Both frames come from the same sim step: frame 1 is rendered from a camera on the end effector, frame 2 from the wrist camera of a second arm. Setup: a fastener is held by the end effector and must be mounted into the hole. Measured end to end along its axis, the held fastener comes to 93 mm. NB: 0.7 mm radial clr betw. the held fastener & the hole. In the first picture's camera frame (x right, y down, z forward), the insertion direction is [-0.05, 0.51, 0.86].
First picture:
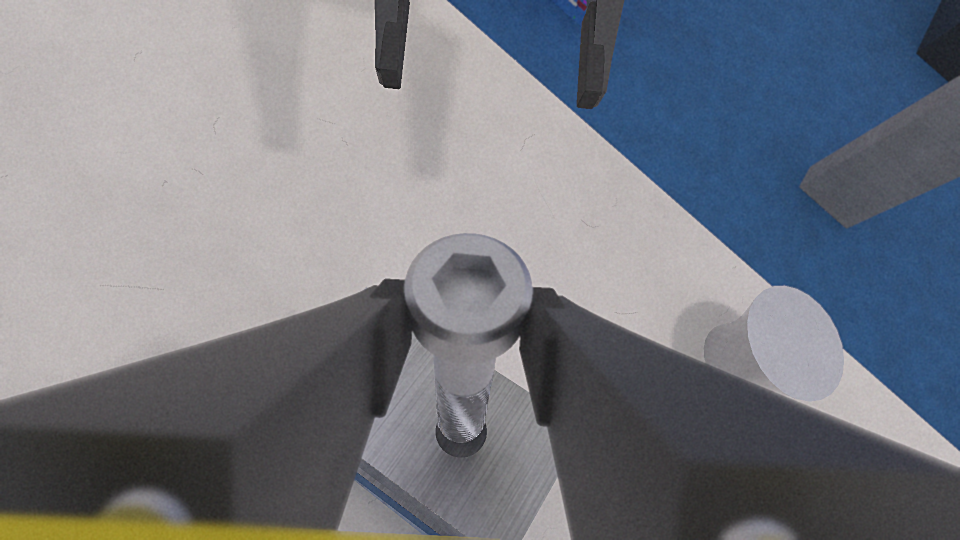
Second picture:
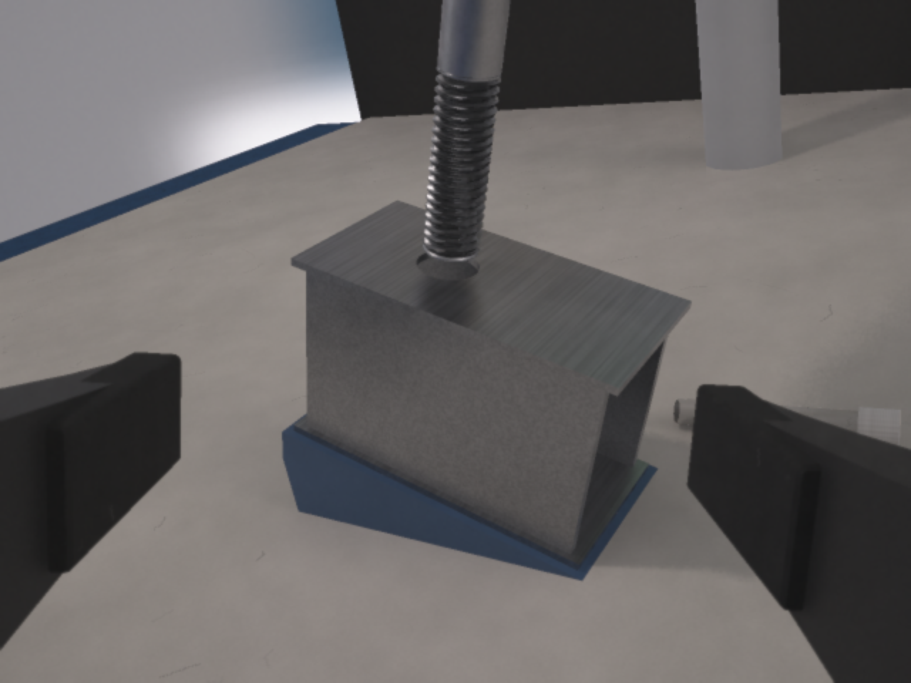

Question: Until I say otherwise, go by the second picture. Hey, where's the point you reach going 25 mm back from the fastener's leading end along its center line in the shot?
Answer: (459, 162)
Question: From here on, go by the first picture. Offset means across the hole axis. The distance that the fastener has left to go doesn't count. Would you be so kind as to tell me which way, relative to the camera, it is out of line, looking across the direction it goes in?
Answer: Away from the camera
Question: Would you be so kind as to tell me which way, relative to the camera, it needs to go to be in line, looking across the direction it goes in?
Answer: Toward the camera
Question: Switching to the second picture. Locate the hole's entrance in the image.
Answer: (448, 264)
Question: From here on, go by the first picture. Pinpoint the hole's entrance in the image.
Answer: (461, 431)
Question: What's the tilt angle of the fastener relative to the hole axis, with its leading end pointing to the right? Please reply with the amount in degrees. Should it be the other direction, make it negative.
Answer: 1
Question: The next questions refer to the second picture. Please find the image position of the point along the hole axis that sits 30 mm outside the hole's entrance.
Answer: (457, 161)
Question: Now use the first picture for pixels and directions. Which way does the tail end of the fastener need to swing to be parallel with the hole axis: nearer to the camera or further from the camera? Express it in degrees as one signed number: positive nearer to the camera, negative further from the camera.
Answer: 0
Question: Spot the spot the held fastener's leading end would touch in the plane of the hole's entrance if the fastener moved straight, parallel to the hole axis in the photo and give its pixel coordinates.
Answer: (460, 424)
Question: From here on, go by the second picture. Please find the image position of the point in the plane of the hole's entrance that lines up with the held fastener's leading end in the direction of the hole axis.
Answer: (449, 268)
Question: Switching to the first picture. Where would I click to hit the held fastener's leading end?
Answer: (461, 419)
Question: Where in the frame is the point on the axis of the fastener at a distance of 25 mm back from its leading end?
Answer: (462, 395)
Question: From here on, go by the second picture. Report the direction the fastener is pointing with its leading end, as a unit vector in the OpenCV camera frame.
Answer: [-0.10, 0.83, 0.55]
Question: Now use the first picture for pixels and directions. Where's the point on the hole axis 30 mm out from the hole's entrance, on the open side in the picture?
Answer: (463, 404)
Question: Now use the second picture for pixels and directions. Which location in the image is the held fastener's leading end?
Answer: (450, 249)
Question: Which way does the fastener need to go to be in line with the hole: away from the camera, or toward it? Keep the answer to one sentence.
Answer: It needs to go away from the camera.
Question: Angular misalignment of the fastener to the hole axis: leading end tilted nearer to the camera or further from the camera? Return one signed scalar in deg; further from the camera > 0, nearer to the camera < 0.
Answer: 0
